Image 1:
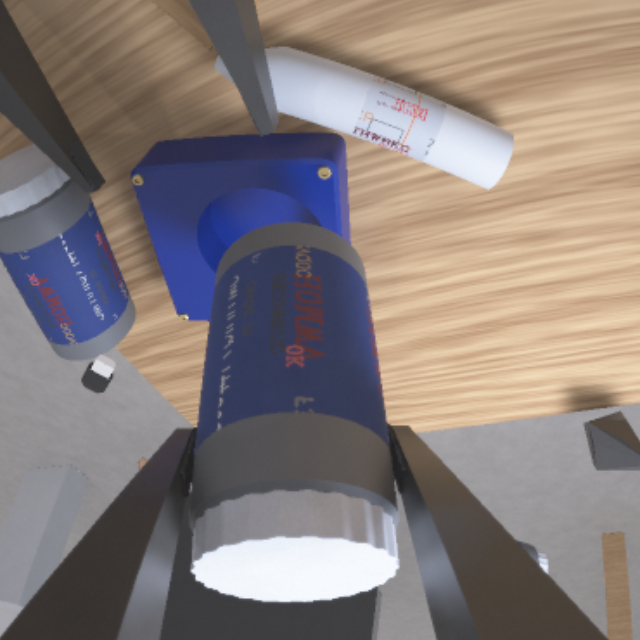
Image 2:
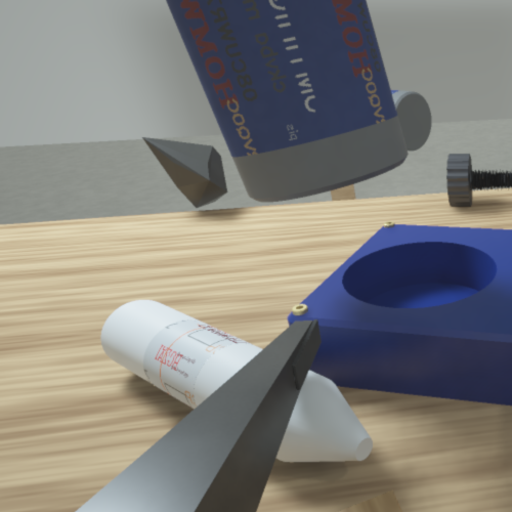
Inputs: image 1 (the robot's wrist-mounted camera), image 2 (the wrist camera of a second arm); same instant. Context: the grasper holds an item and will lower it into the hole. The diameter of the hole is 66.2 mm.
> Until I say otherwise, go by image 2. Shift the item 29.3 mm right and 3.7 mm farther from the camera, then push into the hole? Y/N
No. Tilt the item's rear end 9° right and 6° closer to the camera, pivoting on its leading end. Then make that move, and slide it straight in.
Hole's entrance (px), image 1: (261, 245)
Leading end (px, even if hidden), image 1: (291, 280)
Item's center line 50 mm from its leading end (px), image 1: (291, 377)
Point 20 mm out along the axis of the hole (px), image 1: (251, 271)
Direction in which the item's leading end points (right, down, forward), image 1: [-0.05, -0.82, 0.57]
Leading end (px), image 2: (332, 178)
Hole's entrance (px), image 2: (420, 270)
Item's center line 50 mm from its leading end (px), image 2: (281, 29)
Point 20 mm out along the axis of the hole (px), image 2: (416, 226)
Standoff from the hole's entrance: 43.9 mm
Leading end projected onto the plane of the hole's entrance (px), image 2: (351, 283)
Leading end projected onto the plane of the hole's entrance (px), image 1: (309, 219)
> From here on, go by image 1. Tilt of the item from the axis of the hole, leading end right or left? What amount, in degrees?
Left, 11°
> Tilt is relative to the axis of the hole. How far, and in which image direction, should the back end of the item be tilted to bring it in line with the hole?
11° to the left
